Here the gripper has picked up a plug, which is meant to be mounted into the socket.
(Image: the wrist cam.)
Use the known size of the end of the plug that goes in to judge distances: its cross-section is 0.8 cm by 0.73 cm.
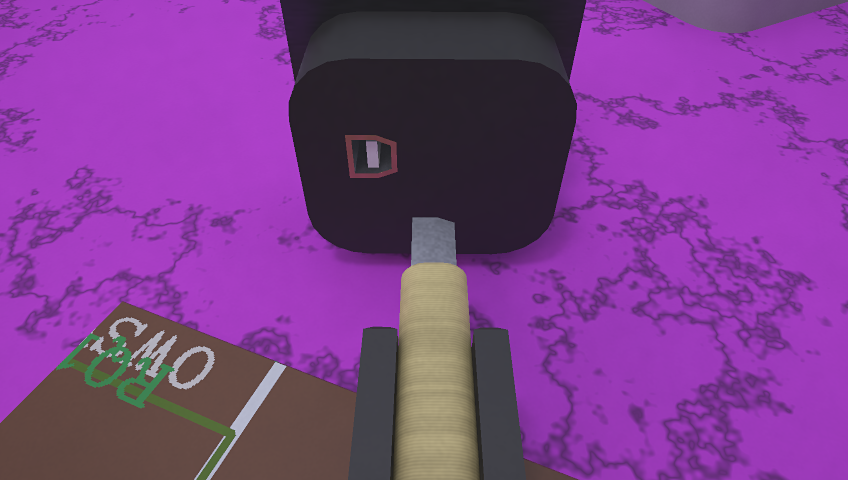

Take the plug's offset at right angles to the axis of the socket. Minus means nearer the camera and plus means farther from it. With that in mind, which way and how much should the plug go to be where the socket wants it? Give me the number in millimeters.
-1.8 mm
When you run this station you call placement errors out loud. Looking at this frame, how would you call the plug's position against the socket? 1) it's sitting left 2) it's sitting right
2
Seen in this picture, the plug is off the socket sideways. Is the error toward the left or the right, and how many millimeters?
Toward the right, 12.2 mm
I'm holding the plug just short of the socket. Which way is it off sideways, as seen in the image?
Right.
